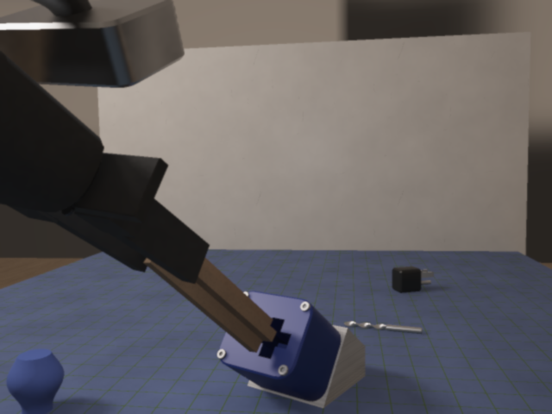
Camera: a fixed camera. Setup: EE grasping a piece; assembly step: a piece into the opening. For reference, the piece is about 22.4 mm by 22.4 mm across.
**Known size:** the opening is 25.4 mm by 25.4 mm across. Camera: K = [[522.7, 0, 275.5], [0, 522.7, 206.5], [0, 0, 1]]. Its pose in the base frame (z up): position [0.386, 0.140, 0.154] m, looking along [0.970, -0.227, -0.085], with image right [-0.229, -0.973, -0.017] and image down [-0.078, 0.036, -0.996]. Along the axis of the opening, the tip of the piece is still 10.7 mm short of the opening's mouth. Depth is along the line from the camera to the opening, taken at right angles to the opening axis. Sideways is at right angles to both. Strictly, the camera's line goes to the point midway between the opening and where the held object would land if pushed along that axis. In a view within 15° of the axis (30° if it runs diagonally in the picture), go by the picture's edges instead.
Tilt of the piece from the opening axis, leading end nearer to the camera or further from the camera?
Nearer
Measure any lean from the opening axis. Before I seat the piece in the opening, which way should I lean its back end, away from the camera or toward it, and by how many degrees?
Toward the camera, by 15 degrees.
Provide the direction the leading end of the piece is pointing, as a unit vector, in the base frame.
[0.28, -0.66, -0.70]
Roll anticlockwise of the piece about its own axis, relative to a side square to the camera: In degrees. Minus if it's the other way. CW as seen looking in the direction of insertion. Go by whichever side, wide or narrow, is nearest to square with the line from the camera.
22
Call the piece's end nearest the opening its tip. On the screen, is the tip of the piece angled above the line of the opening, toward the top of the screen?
No
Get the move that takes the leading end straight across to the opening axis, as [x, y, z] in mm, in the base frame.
[1.0, -1.4, 2.2]
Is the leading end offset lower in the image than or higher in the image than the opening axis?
Lower
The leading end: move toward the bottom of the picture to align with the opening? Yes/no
No
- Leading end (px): (261, 335)
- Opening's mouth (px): (271, 337)
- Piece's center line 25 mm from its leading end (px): (234, 312)
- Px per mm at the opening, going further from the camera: 1.3
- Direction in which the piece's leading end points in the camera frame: [0.59, 0.65, 0.48]
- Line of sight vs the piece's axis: 53 degrees
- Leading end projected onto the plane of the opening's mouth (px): (269, 341)
